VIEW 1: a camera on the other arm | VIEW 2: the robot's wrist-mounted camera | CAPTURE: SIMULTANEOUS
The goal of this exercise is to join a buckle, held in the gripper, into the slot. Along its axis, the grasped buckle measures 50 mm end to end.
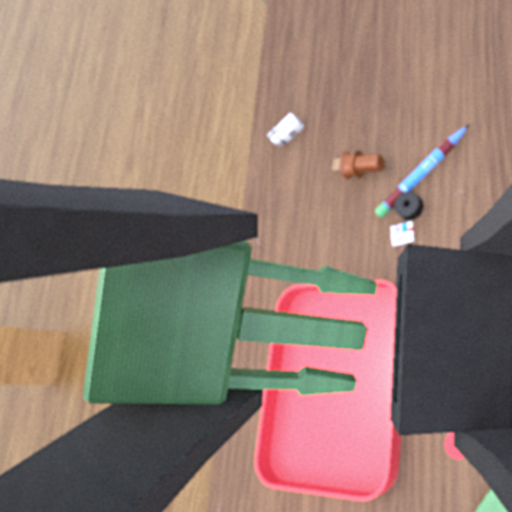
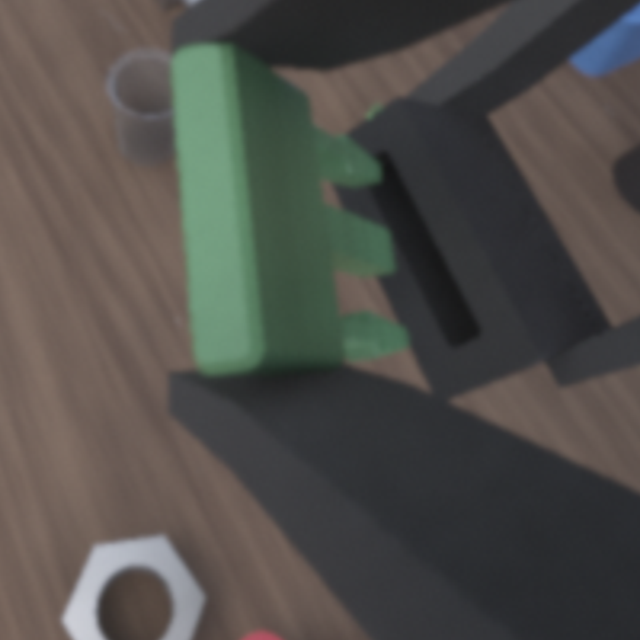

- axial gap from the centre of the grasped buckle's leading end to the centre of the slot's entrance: 0.0084 m
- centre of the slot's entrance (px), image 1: (398, 337)
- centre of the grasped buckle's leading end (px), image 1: (364, 335)
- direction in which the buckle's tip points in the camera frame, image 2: [0.51, 0.25, 0.82]
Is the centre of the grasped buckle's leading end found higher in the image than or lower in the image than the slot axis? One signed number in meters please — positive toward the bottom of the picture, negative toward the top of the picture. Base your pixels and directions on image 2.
0.0010
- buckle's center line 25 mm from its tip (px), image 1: (252, 324)
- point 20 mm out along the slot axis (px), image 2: (353, 249)
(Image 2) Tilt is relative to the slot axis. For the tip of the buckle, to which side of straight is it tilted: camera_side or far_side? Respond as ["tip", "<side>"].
["tip", "far_side"]
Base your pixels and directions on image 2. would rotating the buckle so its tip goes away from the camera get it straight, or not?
no
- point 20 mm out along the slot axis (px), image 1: (314, 335)
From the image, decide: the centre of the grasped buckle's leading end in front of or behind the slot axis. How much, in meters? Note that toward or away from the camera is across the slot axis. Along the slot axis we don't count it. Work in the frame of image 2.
0.0026 m behind
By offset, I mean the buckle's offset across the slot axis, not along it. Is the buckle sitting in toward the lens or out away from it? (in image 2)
out
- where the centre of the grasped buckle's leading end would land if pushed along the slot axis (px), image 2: (403, 252)
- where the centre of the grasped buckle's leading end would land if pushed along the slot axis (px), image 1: (396, 336)
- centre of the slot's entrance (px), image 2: (417, 245)
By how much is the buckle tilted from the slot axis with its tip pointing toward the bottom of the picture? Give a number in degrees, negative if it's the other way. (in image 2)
8.8
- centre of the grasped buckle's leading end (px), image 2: (377, 254)
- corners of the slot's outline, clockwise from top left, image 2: (357, 166), (385, 147), (484, 334), (450, 351)
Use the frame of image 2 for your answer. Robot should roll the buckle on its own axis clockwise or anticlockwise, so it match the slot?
anticlockwise
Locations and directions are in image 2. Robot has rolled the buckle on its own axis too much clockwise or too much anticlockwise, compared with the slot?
clockwise
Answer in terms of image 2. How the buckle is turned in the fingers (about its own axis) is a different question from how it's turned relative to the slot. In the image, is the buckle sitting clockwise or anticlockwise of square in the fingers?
anticlockwise
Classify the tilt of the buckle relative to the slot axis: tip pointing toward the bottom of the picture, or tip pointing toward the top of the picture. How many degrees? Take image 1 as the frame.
4.4 degrees down
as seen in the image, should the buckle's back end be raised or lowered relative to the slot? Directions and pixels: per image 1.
it should be lowered.
